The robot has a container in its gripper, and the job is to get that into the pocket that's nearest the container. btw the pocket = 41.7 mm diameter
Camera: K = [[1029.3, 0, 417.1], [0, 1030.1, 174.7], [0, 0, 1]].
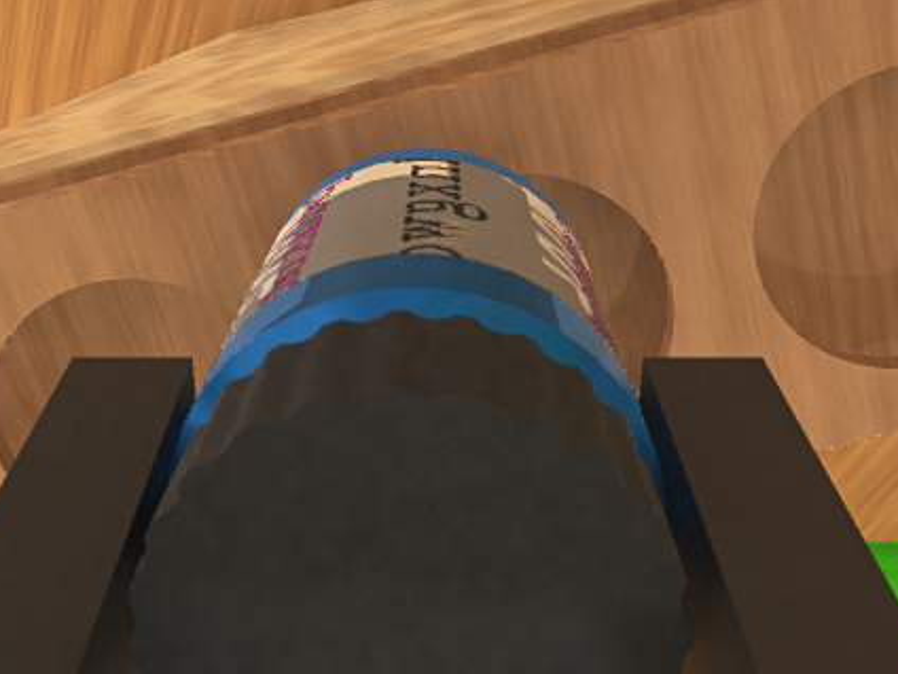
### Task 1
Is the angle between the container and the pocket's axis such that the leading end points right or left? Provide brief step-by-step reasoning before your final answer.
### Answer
Leading end at [426, 300]
50 mm back along its center line: [412, 554]
If it were straight, that would be at [433, 564]
The difference has a component of 19.0 px left
At about 13.26 px/mm, that's 19.0 / 13.26 = 1.4 mm
Its back end leans asin(1.4 / 50) = 2° that way, so its leading end points right
Answer: right
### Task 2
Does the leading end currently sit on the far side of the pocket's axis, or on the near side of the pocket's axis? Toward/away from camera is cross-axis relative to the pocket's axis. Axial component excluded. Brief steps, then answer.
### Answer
Leading end at [426, 300], pocket at [516, 324]
Gap along the axis ≈ 8.9 mm
Pushed straight in, it lands at [426, 273]
Its miss has a component of 61.9 px to the near side
Scale that way ≈ 7.05 px/mm
Offset = 61.9 / 7.05 = 8.8 mm
Answer: near side
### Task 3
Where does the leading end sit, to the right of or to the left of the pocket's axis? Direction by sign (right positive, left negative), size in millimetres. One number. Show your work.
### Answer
Leading end at [426, 300], pocket at [516, 324]
Gap along the axis ≈ 8.9 mm
Pushed straight in, it lands at [426, 273]
Its miss has a component of 83.3 px left
Scale that way ≈ 7.62 px/mm
Offset = 83.3 / 7.62 = 10.9 mm
Answer: -10.9
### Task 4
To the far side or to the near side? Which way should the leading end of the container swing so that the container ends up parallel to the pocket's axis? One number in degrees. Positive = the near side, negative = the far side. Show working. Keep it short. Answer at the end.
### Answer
If it were straight, the container would be seen about 23° from end-on
It's seen about 22° from end-on
Its back end leans 23 - 22 = 1° to the near side, so its leading end points to the far side
Answer: 1
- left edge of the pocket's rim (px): [361, 343]
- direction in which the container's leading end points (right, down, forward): [0.03, -0.26, 0.96]
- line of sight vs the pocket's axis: 25°
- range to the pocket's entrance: 13.8 cm
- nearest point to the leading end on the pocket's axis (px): [523, 354]
